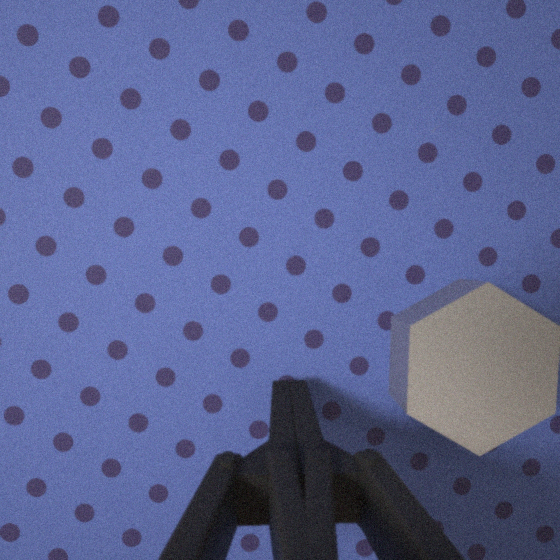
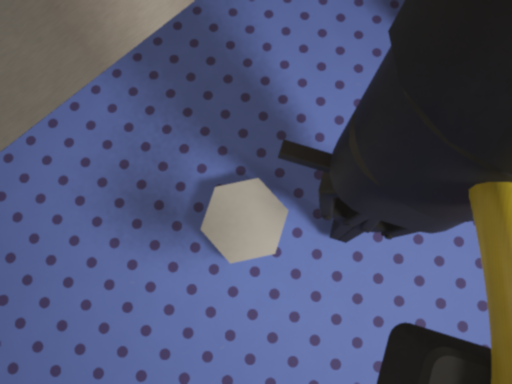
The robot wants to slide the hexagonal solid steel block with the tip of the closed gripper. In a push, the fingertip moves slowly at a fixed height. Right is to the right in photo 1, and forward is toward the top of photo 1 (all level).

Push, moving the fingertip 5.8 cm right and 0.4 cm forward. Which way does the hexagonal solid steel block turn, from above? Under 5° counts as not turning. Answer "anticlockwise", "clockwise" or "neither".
anticlockwise
